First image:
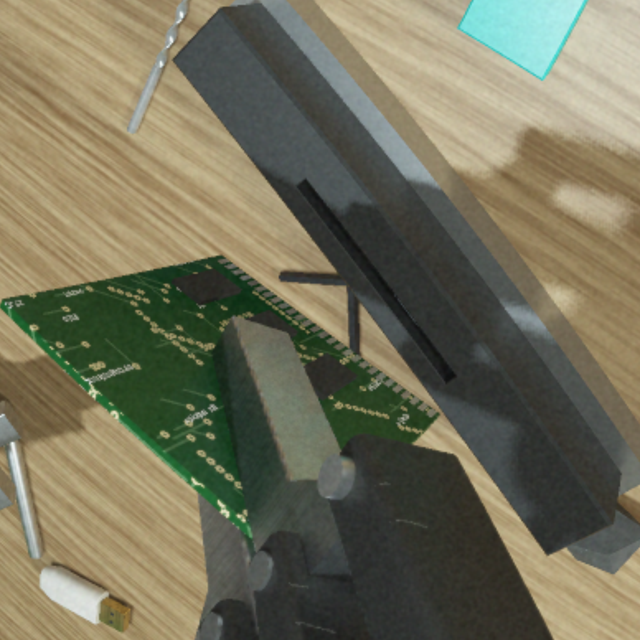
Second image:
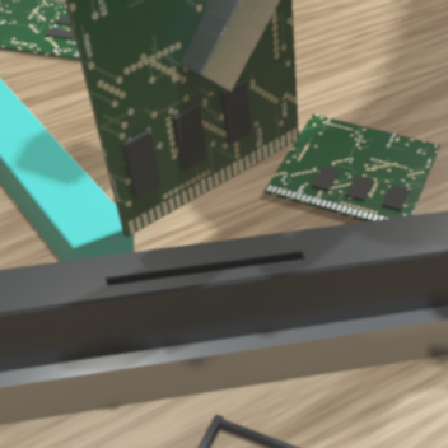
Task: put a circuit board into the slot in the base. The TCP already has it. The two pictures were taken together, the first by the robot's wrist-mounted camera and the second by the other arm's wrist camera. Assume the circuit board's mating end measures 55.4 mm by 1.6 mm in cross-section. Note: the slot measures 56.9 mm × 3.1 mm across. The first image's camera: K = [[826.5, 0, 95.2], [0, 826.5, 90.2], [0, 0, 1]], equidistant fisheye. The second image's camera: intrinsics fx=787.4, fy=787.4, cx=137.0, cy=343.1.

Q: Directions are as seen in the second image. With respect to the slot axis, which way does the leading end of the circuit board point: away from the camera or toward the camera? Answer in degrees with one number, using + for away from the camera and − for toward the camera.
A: -1

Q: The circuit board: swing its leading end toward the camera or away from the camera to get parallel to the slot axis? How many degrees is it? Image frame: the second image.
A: Away, 1°

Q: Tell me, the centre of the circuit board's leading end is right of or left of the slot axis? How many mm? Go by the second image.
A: 0 mm

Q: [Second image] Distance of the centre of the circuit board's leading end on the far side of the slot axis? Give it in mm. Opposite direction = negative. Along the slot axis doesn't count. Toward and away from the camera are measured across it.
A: -1

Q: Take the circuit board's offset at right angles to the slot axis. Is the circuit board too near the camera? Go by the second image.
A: Yes

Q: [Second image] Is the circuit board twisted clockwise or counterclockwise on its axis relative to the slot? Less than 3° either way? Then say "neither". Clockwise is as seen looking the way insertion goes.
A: Counterclockwise

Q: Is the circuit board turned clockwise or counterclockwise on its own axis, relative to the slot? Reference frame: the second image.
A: Counterclockwise

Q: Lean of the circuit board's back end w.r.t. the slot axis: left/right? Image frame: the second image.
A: Left

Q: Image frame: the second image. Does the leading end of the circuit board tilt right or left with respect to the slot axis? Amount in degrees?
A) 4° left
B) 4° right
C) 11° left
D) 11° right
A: D
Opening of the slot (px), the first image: (377, 282)
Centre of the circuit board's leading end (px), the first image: (325, 334)
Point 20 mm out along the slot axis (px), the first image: (346, 315)
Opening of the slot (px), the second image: (206, 268)
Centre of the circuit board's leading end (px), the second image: (214, 186)
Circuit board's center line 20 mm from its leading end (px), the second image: (204, 114)
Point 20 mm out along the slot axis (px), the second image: (211, 210)
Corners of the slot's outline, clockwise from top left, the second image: (105, 277), (301, 251), (304, 258), (107, 285)
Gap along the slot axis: 29 mm
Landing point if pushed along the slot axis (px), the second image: (207, 271)
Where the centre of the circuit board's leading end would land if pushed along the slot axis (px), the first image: (372, 285)
